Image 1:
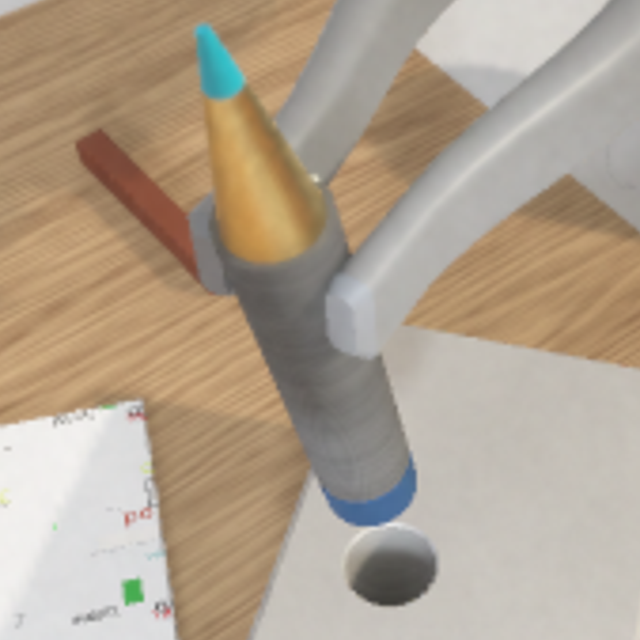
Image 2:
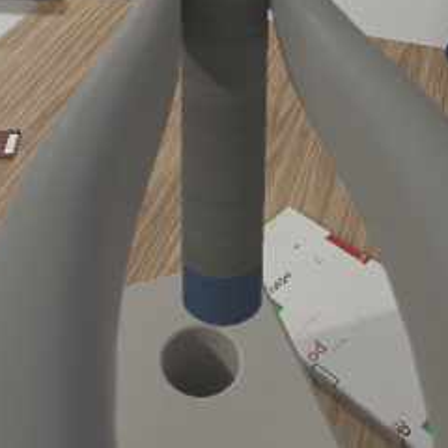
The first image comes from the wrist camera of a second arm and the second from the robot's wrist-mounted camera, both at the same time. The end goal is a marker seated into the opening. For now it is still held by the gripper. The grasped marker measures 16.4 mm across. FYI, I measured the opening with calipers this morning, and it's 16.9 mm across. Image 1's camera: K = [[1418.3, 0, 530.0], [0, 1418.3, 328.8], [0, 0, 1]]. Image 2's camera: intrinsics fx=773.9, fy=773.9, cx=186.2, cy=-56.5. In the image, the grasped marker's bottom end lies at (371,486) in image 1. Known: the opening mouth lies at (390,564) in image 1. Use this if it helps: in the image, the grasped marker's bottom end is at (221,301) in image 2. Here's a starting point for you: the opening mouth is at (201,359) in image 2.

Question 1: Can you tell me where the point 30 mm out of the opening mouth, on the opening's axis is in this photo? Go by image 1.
(386,472)

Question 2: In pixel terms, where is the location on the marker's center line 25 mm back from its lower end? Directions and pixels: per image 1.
(347,420)

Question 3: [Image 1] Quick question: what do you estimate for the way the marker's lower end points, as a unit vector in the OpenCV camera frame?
[0.06, 0.52, 0.85]

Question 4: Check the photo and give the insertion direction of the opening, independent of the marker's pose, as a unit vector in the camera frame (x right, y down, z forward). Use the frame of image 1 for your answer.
[-0.05, 0.64, 0.76]

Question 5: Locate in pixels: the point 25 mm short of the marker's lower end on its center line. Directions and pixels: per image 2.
(222,191)

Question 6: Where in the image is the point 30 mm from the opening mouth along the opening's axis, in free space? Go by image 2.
(198,256)

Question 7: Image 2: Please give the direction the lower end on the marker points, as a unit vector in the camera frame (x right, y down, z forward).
[0.00, 0.97, 0.23]

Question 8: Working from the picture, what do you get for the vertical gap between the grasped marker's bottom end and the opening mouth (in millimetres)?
19.7

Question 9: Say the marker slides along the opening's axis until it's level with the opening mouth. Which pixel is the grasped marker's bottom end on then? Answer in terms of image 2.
(222,367)

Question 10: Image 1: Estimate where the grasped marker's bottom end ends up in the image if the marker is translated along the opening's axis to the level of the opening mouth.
(375,545)

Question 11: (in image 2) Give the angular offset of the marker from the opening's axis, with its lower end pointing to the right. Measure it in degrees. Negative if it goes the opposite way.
-1

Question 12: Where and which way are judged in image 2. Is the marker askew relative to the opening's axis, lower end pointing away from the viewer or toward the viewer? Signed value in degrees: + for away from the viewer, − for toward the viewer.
-11

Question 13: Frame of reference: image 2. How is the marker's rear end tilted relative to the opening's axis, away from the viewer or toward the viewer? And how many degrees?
11° away

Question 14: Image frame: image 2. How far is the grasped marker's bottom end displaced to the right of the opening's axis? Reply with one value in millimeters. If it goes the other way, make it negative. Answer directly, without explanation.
4.6

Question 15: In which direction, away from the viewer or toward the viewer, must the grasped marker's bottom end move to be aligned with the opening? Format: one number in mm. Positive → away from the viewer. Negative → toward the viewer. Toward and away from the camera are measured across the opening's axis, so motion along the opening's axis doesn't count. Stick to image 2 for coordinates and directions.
2.0

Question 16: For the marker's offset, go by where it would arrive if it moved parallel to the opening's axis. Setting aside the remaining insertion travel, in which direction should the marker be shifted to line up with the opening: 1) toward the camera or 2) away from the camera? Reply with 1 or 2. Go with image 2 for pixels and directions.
2
